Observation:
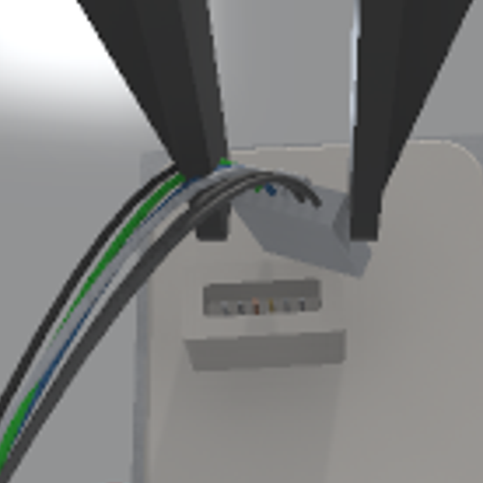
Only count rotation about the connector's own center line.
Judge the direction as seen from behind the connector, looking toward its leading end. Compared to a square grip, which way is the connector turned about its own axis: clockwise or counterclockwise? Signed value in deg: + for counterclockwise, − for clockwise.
-24
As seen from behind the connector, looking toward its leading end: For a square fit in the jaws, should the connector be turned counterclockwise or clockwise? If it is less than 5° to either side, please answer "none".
counterclockwise
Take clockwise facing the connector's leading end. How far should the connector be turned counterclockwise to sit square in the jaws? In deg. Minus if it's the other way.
-24
